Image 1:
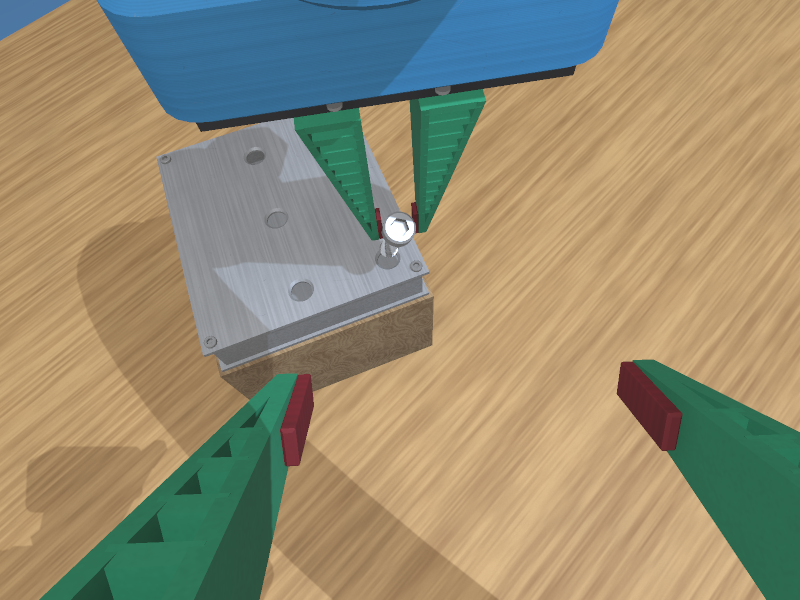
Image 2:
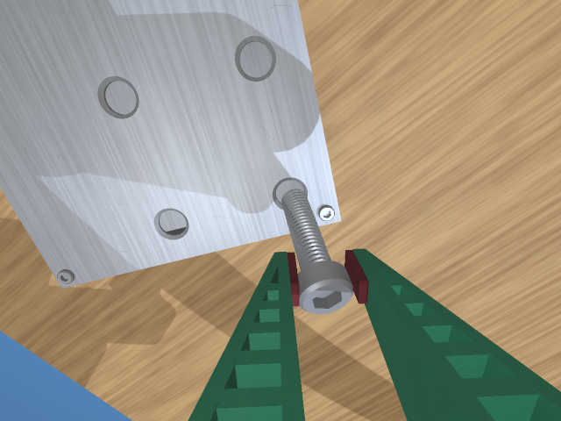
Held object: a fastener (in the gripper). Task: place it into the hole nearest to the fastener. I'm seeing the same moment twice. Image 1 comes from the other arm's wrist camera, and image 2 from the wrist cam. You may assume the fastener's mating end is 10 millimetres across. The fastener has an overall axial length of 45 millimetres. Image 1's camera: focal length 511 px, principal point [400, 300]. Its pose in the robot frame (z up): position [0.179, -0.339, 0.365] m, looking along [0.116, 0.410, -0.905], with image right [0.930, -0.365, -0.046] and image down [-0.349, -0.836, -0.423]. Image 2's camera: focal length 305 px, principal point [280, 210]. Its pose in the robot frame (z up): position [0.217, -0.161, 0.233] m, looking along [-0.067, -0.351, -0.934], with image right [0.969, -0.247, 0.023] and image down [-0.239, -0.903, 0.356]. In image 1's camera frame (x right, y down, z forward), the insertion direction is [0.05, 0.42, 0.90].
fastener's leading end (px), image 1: [388, 249]
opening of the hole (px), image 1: [387, 258]
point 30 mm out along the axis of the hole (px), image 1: [383, 228]
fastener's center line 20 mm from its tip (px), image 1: [392, 240]
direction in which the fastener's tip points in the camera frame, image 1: [-0.14, 0.13, 0.98]
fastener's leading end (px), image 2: [293, 198]
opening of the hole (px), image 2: [290, 194]
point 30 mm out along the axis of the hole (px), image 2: [295, 224]
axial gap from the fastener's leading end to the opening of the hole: 8.2 mm
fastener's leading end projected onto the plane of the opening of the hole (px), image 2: [292, 192]
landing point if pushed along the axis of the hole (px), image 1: [389, 256]
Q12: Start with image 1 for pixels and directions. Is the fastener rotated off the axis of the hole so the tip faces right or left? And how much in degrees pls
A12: 8.4° left
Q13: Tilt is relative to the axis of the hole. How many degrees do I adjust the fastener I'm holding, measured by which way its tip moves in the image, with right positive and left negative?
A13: 8.4°
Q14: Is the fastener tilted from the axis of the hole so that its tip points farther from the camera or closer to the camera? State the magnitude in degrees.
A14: 19.0° farther
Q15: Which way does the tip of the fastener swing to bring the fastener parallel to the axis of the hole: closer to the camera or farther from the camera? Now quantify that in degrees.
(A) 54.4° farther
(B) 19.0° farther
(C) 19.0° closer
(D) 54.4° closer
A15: C
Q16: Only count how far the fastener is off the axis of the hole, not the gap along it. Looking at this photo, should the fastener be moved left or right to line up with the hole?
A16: It should be moved left.
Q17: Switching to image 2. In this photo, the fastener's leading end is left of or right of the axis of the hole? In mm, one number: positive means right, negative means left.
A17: 1.1
